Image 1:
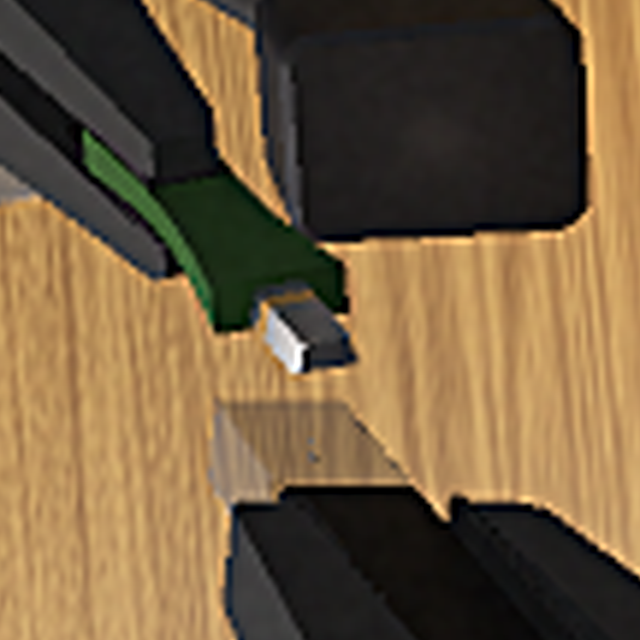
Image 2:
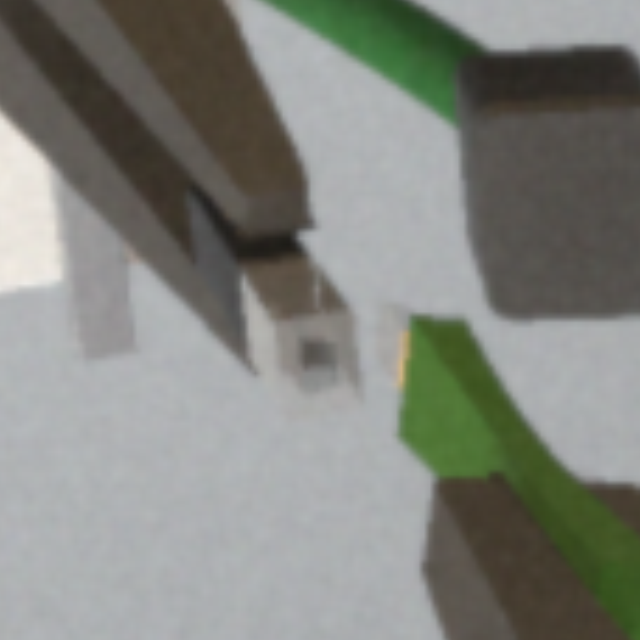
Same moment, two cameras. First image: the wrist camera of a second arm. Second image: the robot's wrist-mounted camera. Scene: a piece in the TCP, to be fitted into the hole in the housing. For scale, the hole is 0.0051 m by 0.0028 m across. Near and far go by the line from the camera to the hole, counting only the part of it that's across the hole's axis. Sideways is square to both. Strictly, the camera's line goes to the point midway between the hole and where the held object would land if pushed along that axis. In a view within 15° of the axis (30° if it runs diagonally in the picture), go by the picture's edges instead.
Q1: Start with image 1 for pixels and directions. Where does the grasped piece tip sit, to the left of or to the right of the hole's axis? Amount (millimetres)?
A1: 6.2 mm right

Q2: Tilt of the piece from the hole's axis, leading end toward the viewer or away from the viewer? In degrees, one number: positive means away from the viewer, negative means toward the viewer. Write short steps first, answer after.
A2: Leading end at (327, 355)
20 mm back along its center line: (219, 229)
If it were straight, that would be at (216, 226)
The difference has a component of 4.0 px away from the viewer
At about 11.84 px/mm, that's 4.0 / 11.84 = 0.3 mm
Its tail end leans asin(0.3 / 20) = 1° that way, so its leading end points toward the viewer
=> -1

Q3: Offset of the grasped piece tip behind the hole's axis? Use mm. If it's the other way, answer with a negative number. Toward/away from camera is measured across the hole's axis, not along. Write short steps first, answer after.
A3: Image 1: leading end at (327, 355), hole at (276, 441)
Image 2: leading end at (391, 324), hole at (319, 365)
Let g be the gap along the axis, d the offset away from image 1's camera, and s the offset to the right in image 1
s ≈ 6.2 mm
In image 1 it looks 2.7 mm out along the axis: 0.6 g - 0.8 d + 0.03 s = 2.7
In image 2 it looks 6.3 mm across the axis (right is positive): -0.44 d + 0.9 s = 6.3
Solving: g = 2.0 mm, d = -1.6 mm
=> -1.6
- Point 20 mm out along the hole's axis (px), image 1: (170, 301)
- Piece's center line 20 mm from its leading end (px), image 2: (496, 464)
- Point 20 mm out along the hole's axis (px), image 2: (415, 511)
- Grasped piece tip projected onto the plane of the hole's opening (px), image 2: (380, 310)
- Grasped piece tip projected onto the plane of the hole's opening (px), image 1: (341, 371)

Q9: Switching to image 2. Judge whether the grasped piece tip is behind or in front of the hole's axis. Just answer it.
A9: In front

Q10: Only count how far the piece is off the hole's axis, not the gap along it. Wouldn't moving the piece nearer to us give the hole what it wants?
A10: No
